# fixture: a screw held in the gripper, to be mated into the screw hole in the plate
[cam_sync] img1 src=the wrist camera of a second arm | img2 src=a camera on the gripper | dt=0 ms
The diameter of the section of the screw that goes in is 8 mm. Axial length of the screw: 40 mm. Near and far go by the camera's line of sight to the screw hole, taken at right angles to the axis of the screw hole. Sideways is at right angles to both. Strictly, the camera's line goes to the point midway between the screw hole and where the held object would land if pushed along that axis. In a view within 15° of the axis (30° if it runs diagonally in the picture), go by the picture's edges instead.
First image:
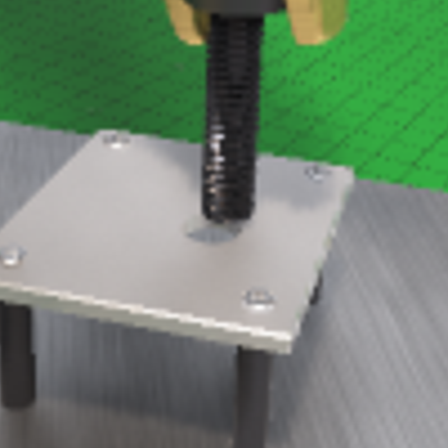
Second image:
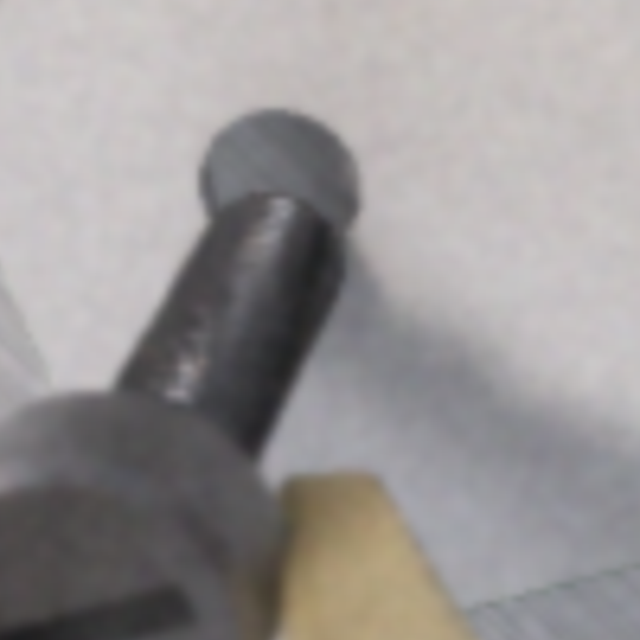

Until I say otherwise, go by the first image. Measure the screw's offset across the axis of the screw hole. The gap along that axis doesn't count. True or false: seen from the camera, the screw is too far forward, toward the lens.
False
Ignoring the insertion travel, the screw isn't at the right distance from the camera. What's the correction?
Bring it closer to the camera.
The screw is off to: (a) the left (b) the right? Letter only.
b
